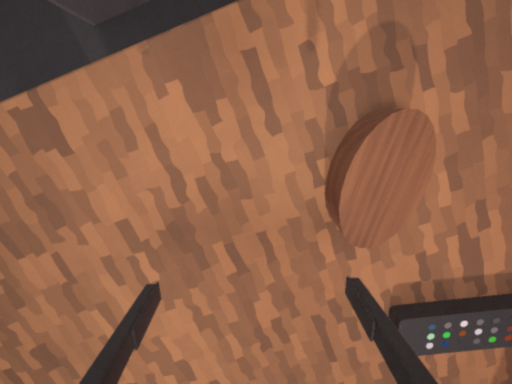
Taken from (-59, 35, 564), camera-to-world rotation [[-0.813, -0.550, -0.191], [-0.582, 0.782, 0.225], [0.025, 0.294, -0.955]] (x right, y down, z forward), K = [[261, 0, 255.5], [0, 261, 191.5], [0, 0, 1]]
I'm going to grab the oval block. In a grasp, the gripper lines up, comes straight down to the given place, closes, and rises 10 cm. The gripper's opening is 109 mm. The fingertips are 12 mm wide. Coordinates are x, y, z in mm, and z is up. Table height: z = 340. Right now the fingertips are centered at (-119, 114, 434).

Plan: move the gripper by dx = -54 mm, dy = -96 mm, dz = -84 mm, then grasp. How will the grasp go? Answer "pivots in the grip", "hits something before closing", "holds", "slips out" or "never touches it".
holds

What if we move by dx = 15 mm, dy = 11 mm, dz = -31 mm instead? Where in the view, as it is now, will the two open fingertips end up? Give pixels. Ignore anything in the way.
(147, 261) and (303, 256)

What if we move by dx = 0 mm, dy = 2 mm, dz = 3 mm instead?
(156, 296) and (345, 290)

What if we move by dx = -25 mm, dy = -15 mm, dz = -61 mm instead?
(221, 243) and (353, 239)
